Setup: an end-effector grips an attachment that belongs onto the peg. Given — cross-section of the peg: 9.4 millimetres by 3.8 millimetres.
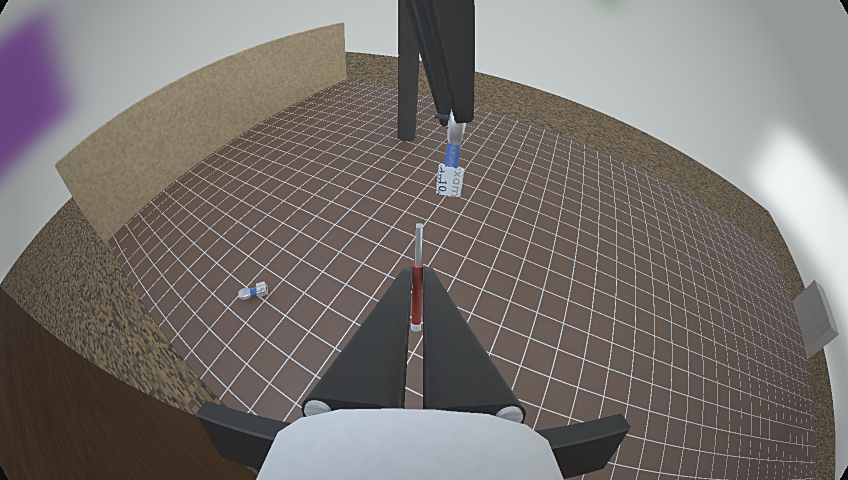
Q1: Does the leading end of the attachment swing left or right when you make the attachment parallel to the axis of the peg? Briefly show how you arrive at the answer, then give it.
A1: Leading end at (447, 193)
30 mm back along its center line: (454, 139)
If it were straight, that would be at (450, 139)
The difference has a component of 4.1 px right
At about 1.85 px/mm, that's 4.1 / 1.85 = 2.2 mm
Its rear end leans asin(2.2 / 30) = 4° that way, so its leading end points left
Answer: right
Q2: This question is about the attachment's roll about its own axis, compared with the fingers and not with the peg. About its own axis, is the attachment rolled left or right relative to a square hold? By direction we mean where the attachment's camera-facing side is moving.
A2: left
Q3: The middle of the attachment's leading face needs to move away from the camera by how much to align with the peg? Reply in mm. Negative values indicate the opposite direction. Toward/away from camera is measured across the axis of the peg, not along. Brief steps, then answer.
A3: Leading end at (447, 193), peg at (419, 225)
Gap along the axis ≈ 17.6 mm
Pushed straight on, it lands at (445, 223)
Its miss has a component of 3.1 px away from the camera
Scale that way ≈ 0.49 px/mm
Offset = 3.1 / 0.49 = 6.3 mm
Answer: -6.3
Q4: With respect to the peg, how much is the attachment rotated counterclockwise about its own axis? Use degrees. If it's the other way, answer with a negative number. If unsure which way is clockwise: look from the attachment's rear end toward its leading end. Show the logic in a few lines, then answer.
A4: Across its leading end, its midline runs from (436, 191) to (458, 194)
Matched to the peg, that would run from (436, 192) to (458, 194)
So it's rolled about 1° clockwise
Answer: -1
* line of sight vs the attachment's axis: 81 degrees
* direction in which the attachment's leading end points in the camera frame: [-0.11, 0.94, 0.32]
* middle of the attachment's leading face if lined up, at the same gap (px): (420, 194)
